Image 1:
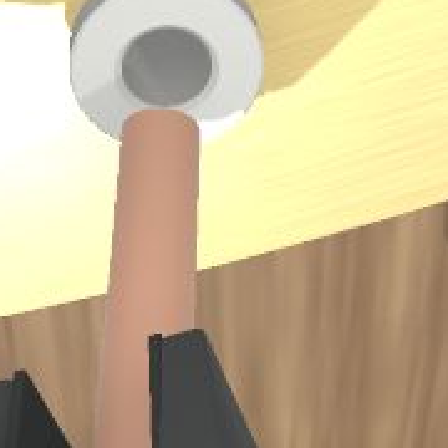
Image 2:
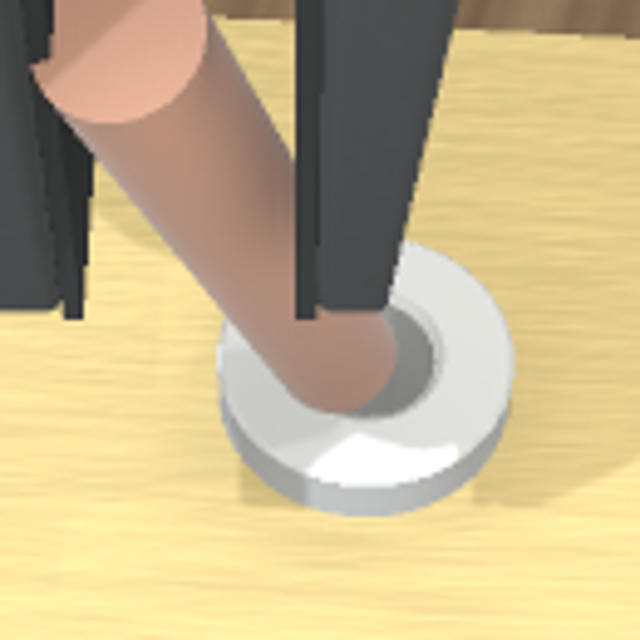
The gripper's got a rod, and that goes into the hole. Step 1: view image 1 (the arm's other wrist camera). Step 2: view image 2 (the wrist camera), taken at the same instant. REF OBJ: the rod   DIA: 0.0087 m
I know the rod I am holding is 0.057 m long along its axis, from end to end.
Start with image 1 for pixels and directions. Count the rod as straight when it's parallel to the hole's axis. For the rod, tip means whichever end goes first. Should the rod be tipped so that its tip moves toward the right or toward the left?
Its tip should move toward the left.
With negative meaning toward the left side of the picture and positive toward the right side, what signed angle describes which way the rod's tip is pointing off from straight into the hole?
+7°
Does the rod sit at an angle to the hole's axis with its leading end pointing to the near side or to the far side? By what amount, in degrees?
near side, 19 deg
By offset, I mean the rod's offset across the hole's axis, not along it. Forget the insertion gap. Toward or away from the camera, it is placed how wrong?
Too far away from the camera
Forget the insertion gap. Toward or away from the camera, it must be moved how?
Toward the camera
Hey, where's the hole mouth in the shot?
(167, 71)
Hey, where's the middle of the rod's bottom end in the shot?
(161, 132)
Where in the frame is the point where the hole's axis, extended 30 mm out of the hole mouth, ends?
(185, 237)
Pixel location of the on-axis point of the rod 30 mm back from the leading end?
(145, 381)
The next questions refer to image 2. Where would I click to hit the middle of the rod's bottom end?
(335, 353)
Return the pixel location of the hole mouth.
(366, 352)
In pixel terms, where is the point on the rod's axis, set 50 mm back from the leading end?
(155, 92)
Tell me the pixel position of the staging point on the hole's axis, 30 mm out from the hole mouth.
(379, 96)
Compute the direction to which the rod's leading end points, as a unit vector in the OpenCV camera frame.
[0.20, 0.33, 0.92]
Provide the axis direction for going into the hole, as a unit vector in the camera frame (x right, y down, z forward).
[0.00, 0.60, 0.80]
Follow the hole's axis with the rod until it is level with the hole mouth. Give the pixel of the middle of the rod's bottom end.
(334, 396)
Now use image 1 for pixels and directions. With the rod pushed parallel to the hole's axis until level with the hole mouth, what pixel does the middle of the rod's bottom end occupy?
(158, 104)
